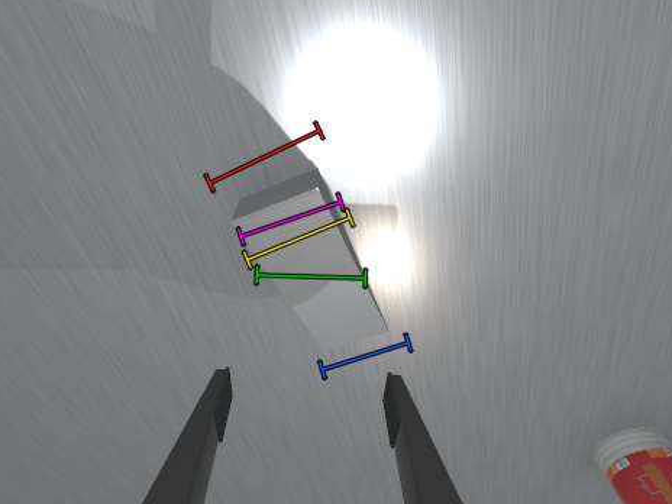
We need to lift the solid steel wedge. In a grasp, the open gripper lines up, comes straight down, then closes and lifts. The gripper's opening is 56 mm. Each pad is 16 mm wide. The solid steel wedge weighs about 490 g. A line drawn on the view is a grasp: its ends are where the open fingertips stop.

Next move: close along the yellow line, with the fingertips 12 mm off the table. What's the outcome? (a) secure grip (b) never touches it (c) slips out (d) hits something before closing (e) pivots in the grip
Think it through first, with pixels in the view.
Open fingertips: [247, 259] and [349, 217]
Way in: clear.
The fingers overlap it by 9 mm from their tips.
Width at the pads: 42 mm
Once gripped, the pads press on it head-on.
Weight: about 490 g
Center of mass: [310, 258], 15 mm horizontally from the middle of where it's gripped
The pads can hold that.
Answer: a
